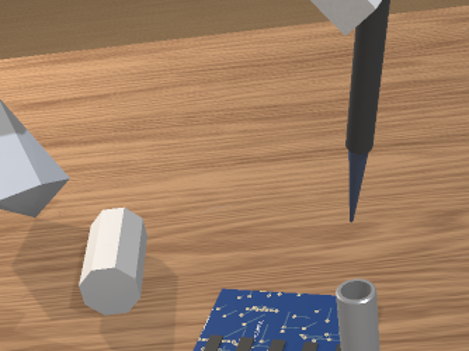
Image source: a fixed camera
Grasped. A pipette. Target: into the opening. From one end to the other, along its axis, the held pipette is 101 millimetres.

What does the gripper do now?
Tilt the pipette's rear end 7.0 degrees to the left and 12.9 degrees further from the camera, pivoting on its tip. Then guide it straight in.
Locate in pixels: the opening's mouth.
[356, 290]
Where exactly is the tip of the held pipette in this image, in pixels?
[351, 221]
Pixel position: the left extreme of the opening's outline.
[340, 291]
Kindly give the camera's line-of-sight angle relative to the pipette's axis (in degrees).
44.4 degrees
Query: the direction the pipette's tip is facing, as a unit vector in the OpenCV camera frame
[-0.01, 0.60, 0.80]
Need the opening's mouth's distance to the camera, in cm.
24.7 cm
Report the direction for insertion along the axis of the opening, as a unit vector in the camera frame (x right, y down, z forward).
[0.11, 0.76, 0.64]
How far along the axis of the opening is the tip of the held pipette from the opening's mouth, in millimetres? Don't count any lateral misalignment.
22.8 mm
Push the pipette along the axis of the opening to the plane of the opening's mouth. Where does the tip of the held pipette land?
[356, 290]
